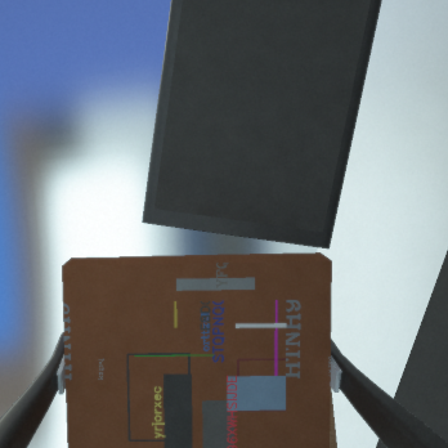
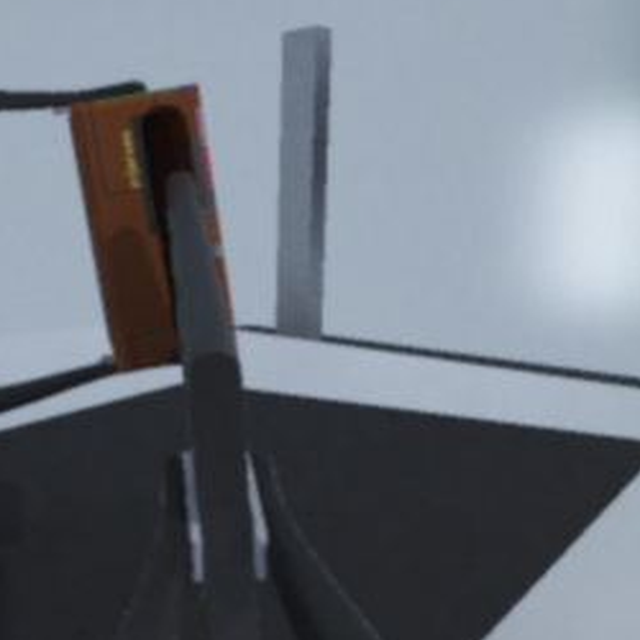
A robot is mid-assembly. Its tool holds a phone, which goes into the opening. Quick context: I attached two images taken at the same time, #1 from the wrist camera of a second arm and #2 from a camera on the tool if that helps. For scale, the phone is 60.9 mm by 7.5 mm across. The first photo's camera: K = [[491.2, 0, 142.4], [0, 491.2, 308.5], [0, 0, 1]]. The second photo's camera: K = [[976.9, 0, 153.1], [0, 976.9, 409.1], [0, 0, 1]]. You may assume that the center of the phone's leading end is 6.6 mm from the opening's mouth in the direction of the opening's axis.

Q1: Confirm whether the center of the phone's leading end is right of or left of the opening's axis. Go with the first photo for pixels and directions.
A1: Right
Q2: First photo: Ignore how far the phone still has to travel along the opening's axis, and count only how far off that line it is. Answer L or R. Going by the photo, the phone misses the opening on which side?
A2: R
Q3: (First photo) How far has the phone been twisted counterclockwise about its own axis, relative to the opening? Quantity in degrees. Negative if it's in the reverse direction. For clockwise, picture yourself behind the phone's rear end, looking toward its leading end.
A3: -4
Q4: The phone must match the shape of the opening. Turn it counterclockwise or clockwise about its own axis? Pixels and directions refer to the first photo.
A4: Counterclockwise
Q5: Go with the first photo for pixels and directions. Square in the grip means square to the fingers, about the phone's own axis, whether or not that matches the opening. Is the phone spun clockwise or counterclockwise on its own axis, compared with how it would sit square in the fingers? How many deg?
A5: Counterclockwise, 3°
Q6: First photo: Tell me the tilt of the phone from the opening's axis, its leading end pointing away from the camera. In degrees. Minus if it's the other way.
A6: 6
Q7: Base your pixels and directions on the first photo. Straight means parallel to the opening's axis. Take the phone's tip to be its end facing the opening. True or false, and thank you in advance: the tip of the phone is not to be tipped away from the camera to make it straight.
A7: True
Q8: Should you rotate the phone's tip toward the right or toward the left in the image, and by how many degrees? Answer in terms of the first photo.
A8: Toward the right, 10°
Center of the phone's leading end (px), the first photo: x=233, y=235
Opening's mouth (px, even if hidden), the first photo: x=188, y=256
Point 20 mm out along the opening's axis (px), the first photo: x=187, y=195
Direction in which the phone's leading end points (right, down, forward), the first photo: [-0.13, 0.97, 0.20]
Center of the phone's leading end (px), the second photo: x=187, y=282
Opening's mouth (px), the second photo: x=180, y=227
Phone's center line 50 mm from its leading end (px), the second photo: x=196, y=342
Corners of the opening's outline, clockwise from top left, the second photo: x=137, y=110, x=183, y=102, x=220, y=337, x=176, y=345
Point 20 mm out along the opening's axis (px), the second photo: x=189, y=230
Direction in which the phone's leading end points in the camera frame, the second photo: [-0.01, -0.40, 0.92]
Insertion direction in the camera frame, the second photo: [-0.10, -0.23, 0.97]
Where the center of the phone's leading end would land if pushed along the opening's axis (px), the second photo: x=184, y=280
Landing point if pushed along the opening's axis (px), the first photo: x=233, y=255
